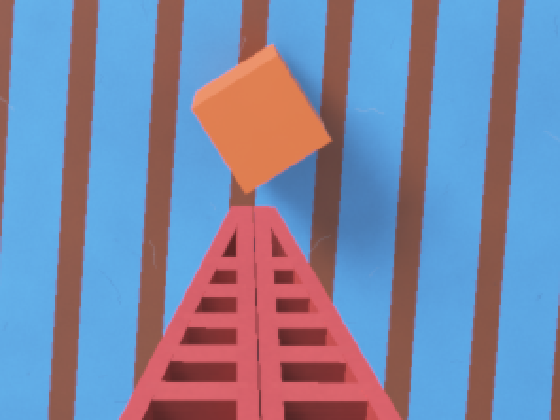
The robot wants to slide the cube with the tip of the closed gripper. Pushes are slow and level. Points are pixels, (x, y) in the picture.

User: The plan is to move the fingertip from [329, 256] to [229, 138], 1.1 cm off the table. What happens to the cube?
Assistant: It slides, and turns clockwise by about 40° (seen from above).
